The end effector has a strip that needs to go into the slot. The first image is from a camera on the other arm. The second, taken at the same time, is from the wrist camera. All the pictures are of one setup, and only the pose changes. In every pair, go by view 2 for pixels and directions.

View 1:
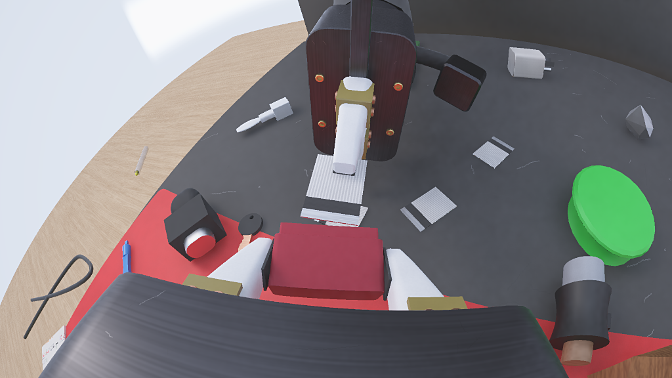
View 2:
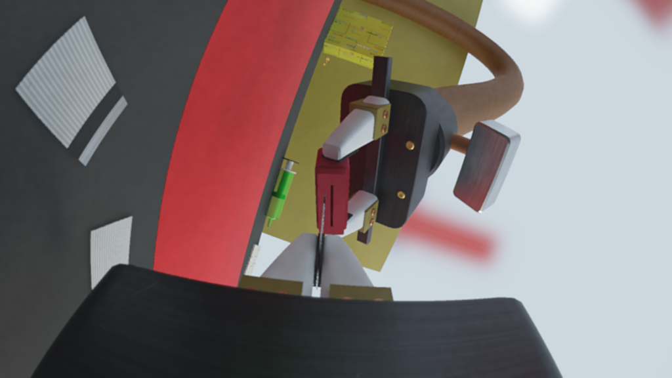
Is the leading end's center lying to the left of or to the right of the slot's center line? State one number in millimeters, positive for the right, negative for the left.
-3.6

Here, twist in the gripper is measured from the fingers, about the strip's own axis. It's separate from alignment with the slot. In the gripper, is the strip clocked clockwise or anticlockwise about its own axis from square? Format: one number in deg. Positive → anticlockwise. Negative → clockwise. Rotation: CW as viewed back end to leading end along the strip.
0

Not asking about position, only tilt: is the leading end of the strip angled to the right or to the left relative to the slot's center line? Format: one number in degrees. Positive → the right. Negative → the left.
+1

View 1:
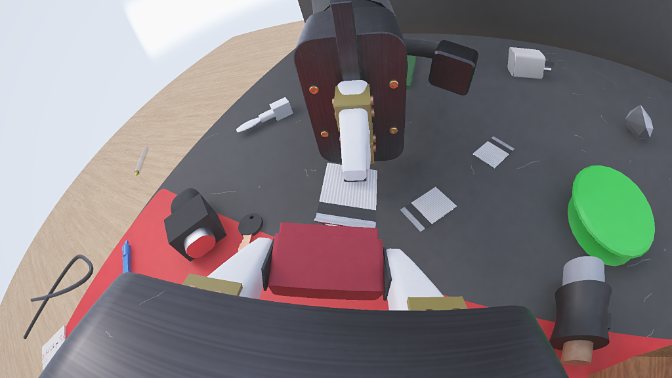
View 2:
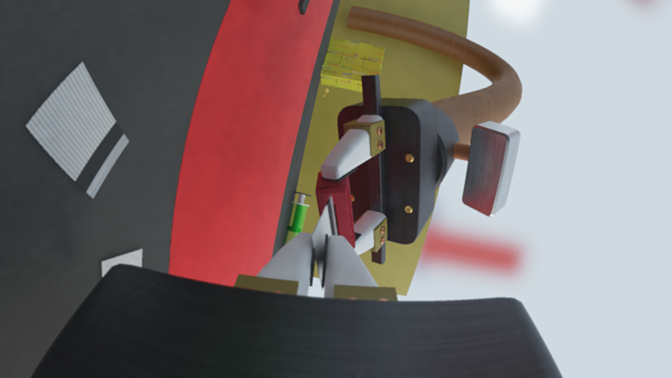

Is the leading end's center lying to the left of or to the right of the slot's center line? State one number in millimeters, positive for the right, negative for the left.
-1.0

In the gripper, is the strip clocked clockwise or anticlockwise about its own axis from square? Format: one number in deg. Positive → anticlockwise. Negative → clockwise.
+13

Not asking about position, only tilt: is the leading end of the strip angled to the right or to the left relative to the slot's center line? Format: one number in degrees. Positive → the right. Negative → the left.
+9

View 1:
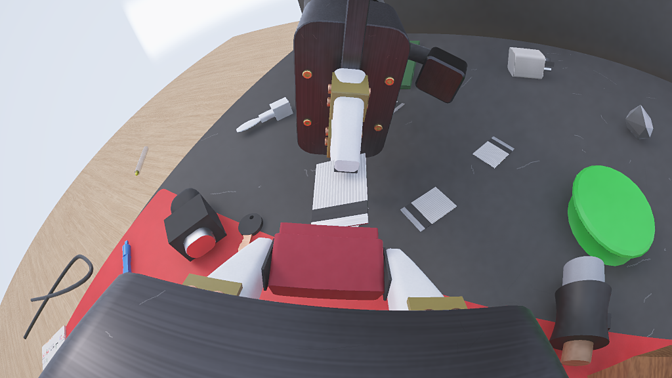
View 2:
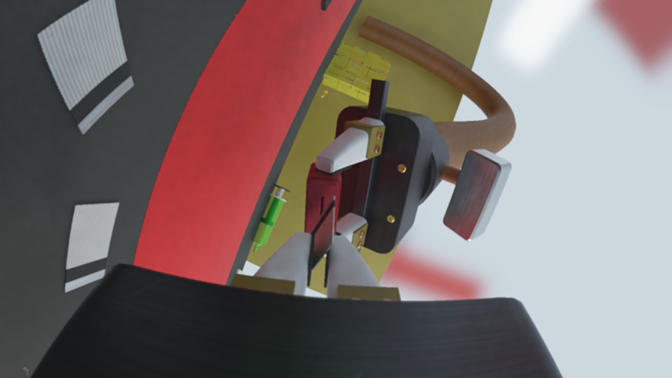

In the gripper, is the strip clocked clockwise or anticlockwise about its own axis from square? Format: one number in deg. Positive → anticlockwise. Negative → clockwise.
-26

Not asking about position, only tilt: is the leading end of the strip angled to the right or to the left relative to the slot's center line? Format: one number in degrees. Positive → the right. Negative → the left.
0

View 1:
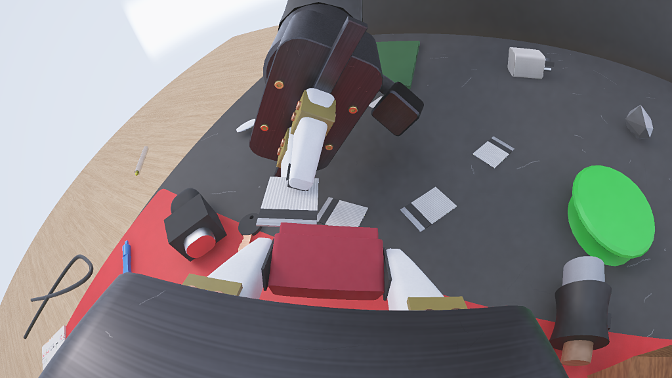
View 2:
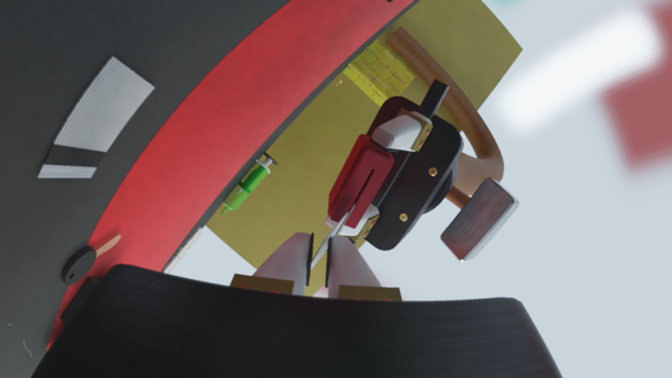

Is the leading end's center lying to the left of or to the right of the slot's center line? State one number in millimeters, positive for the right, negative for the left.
-8.8

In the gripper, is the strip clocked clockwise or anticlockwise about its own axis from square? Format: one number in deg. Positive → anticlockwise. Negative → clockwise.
-21

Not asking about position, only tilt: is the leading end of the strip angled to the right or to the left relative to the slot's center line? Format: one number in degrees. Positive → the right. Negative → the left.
+19

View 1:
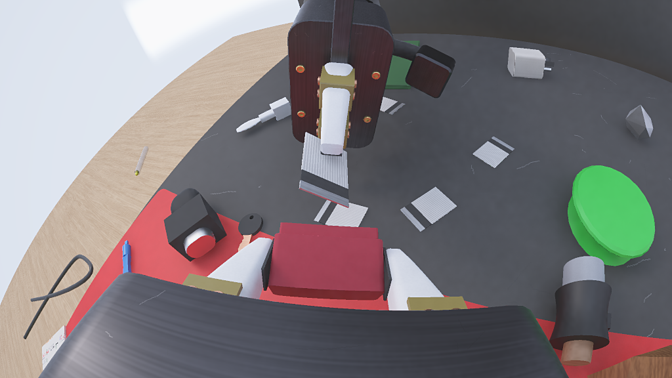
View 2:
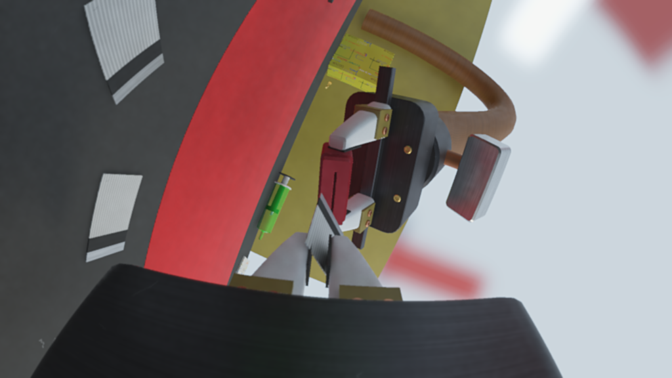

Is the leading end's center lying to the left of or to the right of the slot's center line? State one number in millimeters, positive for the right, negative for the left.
-0.1

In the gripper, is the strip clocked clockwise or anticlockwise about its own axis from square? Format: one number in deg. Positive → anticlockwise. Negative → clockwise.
+30

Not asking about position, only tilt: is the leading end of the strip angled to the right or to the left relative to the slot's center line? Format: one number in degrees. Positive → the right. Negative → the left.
+5

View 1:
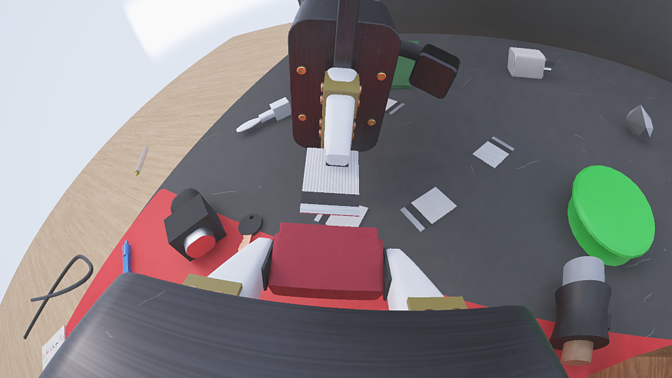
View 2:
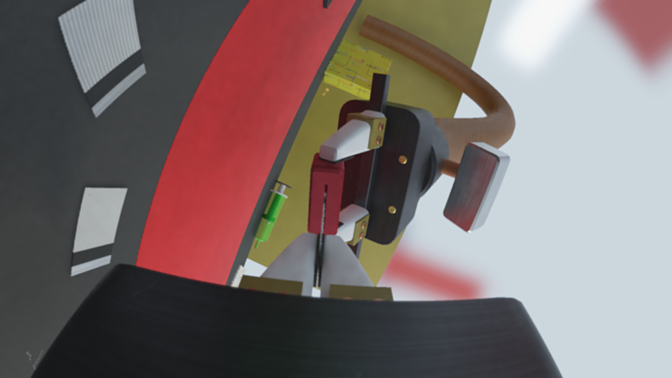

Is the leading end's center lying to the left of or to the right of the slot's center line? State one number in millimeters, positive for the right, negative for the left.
0.0

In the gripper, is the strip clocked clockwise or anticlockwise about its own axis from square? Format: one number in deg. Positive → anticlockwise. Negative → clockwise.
0

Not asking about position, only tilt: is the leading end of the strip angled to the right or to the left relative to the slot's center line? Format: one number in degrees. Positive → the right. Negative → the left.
0
